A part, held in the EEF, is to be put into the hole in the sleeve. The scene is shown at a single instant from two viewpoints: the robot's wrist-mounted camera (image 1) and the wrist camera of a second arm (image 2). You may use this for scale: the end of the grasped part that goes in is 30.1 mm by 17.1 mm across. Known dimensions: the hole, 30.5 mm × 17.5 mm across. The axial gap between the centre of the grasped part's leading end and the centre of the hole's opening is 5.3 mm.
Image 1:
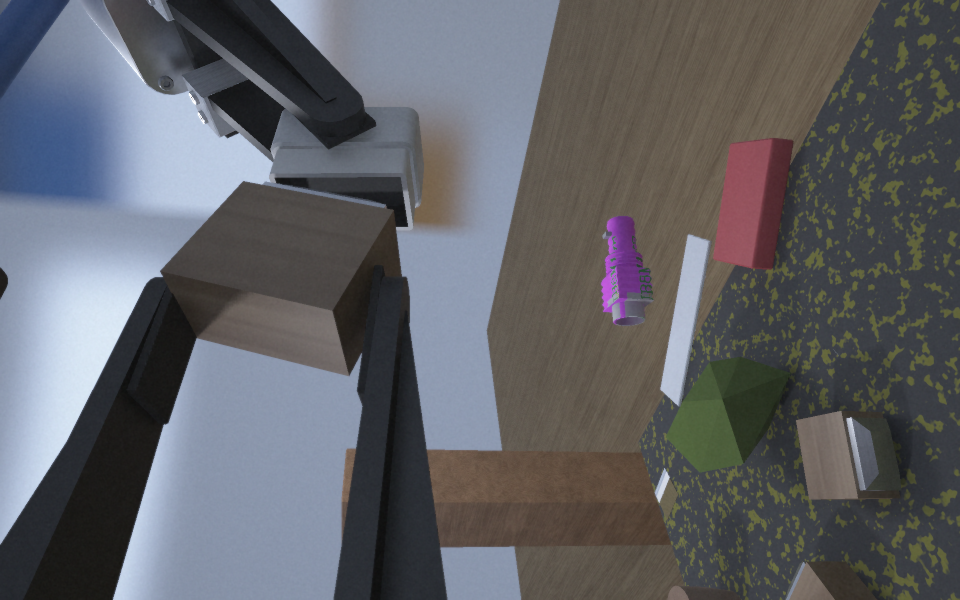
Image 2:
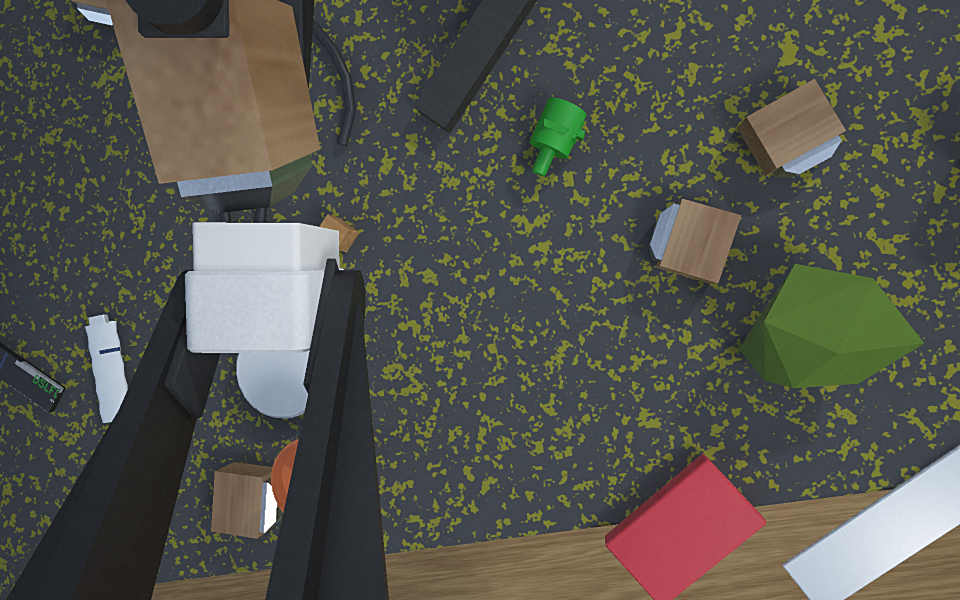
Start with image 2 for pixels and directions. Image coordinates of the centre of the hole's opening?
[274, 227]
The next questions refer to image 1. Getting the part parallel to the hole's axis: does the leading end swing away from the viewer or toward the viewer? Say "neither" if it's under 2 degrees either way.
neither
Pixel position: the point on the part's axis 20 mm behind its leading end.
[300, 264]
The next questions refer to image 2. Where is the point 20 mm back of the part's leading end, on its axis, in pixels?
[236, 103]
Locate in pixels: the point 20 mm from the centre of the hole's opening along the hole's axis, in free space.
[272, 131]
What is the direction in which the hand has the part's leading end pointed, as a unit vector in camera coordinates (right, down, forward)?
[0.11, 0.94, 0.33]
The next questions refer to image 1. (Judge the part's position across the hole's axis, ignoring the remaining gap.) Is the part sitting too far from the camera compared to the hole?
No
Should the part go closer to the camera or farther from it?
Farther
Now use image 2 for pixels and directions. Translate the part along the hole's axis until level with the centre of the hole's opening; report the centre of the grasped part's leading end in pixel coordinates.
[260, 227]
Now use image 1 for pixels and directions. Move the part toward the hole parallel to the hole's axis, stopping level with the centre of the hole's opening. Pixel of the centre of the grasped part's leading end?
[342, 194]
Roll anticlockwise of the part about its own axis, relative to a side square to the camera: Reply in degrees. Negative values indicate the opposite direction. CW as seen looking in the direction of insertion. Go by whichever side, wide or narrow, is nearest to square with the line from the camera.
35
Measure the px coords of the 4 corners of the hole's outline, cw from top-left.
[274, 177], [400, 177], [408, 227], [292, 227]
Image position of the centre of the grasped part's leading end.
[339, 209]
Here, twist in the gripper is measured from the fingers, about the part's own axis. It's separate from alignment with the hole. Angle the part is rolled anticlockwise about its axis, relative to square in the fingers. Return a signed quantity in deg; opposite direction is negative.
-1
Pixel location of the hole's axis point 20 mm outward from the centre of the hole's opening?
[332, 264]
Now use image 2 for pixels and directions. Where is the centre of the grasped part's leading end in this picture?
[259, 202]
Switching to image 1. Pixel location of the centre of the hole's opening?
[344, 203]
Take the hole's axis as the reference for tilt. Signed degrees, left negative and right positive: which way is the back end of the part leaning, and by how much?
-17°
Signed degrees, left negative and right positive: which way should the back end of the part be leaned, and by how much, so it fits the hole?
+17°
